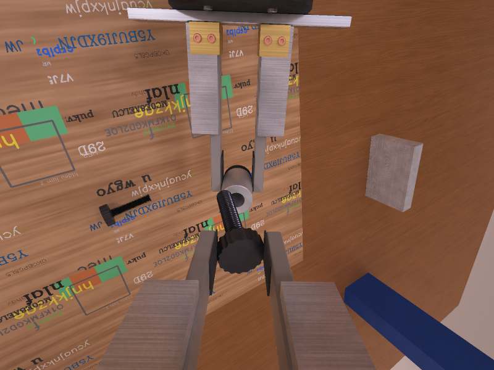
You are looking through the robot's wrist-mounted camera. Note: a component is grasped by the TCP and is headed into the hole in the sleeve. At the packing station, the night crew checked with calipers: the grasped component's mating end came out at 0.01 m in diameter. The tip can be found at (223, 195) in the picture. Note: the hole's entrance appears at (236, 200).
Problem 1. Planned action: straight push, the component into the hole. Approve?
Not yet. Tilt the component's rear end 14° left and 7° toward the camera, pivoting on its tip. Shift the component 8.5 mm right and 7.1 mm away from the camera. Then slide it straight in.
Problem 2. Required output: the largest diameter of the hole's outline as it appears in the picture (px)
16 px
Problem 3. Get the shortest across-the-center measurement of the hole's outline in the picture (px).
14 px
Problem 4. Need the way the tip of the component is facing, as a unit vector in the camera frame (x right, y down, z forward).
[-0.24, -0.54, 0.81]
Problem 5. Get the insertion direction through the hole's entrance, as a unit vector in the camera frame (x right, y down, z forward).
[-0.01, -0.42, 0.91]
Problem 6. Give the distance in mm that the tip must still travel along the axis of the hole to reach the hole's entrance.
9.3 mm
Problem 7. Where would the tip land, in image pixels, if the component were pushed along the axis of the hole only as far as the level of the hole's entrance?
(224, 189)
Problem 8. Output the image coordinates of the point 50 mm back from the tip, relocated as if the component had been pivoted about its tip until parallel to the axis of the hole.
(216, 244)
